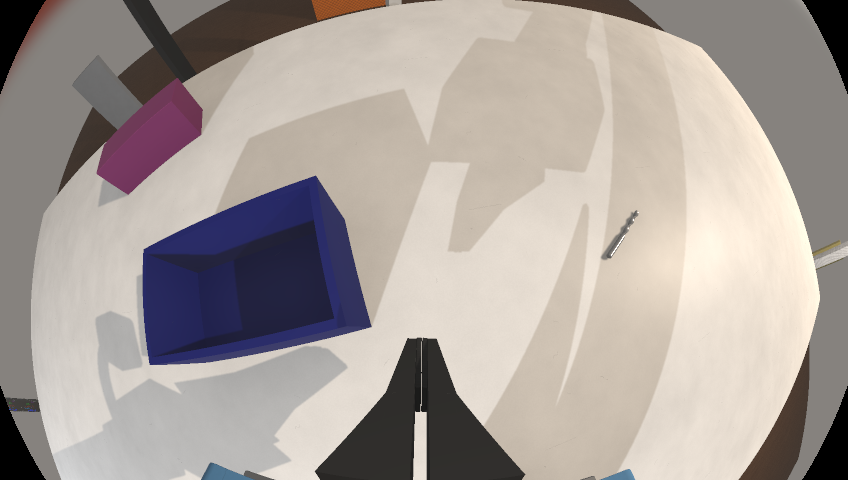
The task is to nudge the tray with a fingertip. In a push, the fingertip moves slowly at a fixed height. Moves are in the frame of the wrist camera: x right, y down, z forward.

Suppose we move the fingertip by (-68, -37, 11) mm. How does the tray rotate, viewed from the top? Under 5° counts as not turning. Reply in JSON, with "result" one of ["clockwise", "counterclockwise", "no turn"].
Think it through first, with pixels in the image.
The push goes from (421, 350) to (283, 261).
In the image, it goes mostly left.
The center of mass is at (248, 291). Projected to the push's height, it's at (234, 287).
The push's line passes above the center of mass.
Pushing left, above the center of mass, turns it counterclockwise.
Answer: {"result": "counterclockwise"}
